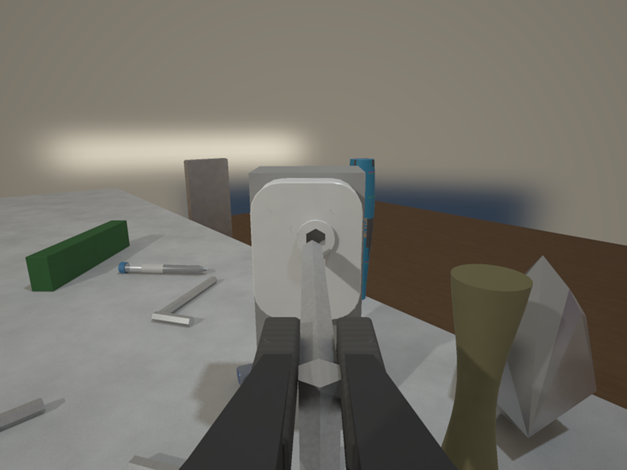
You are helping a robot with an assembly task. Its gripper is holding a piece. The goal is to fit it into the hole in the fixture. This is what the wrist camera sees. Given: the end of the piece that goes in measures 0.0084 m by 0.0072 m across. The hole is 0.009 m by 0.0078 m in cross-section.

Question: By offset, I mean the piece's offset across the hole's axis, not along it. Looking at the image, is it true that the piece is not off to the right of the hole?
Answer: Yes

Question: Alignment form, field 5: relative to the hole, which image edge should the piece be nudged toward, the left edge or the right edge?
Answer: Right edge

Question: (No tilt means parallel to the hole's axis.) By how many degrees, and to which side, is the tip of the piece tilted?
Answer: 2° to the left

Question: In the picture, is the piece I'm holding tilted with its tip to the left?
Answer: Yes

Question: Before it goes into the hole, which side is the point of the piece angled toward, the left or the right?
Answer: It's angled toward the left.

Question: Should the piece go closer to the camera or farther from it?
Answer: Closer

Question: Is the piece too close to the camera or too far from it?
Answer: Too far

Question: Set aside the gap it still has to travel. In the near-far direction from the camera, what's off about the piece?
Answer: It's too far from the camera.
